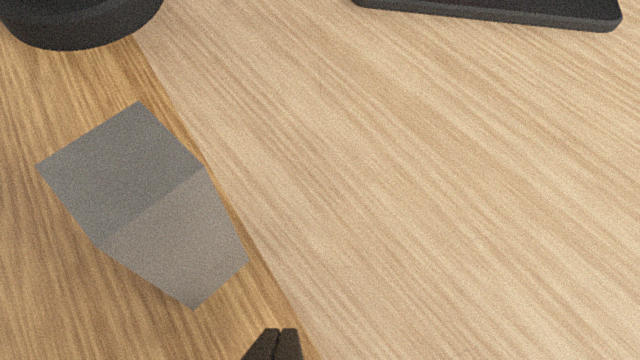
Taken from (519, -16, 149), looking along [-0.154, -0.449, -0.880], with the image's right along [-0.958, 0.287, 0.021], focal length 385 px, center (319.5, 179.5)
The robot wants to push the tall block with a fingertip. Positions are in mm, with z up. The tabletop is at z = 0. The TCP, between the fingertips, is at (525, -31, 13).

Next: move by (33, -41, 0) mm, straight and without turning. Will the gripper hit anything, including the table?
Yes.
